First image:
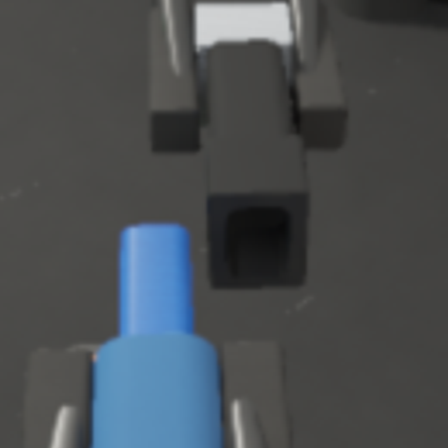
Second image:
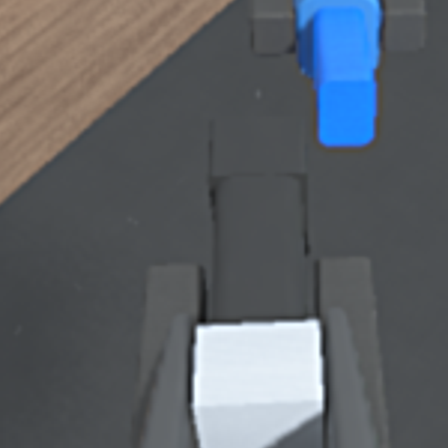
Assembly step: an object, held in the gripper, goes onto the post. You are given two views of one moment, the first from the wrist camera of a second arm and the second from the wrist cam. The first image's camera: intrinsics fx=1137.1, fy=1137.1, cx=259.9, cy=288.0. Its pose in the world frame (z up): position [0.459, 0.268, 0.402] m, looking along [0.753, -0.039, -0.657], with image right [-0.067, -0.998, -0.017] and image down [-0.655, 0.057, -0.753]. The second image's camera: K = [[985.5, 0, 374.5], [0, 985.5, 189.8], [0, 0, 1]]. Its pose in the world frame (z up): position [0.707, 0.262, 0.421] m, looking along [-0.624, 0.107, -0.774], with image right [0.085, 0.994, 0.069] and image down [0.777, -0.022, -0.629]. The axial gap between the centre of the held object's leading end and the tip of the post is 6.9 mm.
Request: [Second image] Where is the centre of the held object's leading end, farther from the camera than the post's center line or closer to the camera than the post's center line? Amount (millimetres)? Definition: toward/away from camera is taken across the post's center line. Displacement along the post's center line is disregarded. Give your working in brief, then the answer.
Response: The second image: leading end at [260, 159], post at [346, 113]
The first image: leading end at [258, 243], post at [157, 261]
Let g be the gap along the axis, d the offset away from the second image's camera, and s the offset to the right in the second image
s ≈ -15.5 mm
In the second image it looks 6.3 mm out along the axis: 0.64 g + 0.76 d + 0.05 s = 6.3
In the first image it looks 2.7 mm out along the axis: 0.72 g - 0.69 d - 0.01 s = 2.7
Solving: g = 6.9 mm, d = 3.5 mm
=> farther, 3.5 mm
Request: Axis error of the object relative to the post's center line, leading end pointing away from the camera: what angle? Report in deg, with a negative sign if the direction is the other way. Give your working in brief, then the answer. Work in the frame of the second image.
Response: Leading end at [260, 159]
50 mm back along its center line: [261, 415]
If it were straight, that would be at [263, 408]
The difference has a component of 7.5 px farther from the camera
At about 4.1 px/mm, that's 7.5 / 4.1 = 1.8 mm
Its tail end leans asin(1.8 / 50) = 2° that way, so its leading end points closer to the camera
=> -2
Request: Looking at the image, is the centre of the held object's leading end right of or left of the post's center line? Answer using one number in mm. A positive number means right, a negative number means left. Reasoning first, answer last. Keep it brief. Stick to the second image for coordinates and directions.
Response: Leading end at [260, 159], post at [346, 113]
Gap along the axis ≈ 6.9 mm
Pushed straight on, it lands at [259, 133]
Its miss has a component of 88.1 px left
Scale that way ≈ 5.68 px/mm
Offset = 88.1 / 5.68 = 15.5 mm
=> -15.5
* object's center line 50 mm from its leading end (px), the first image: [242, 58]
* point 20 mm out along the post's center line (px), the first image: [156, 170]
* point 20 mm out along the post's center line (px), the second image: [355, 193]
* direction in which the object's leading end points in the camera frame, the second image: [-0.08, -0.72, 0.68]
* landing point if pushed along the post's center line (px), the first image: [261, 276]
